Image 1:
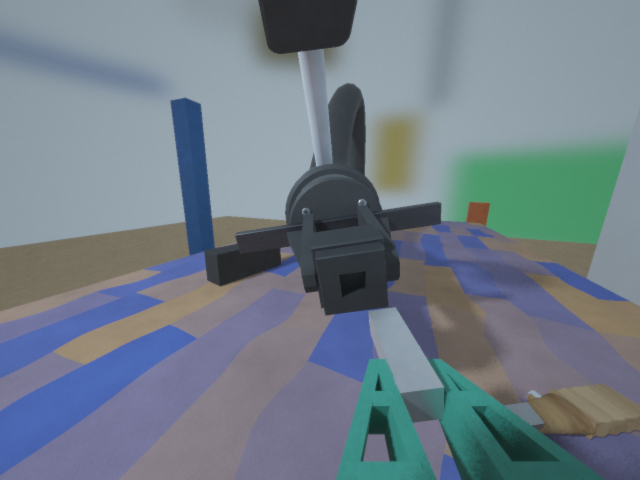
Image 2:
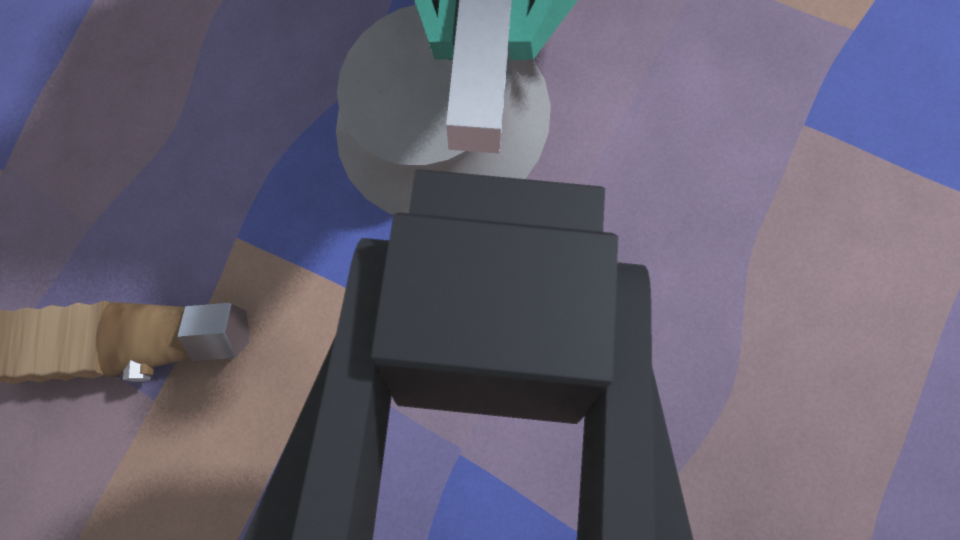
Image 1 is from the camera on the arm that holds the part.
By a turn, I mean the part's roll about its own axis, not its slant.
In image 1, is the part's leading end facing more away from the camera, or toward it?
Away
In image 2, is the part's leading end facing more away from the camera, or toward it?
Toward
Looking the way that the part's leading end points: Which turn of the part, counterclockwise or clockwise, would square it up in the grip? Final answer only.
Clockwise
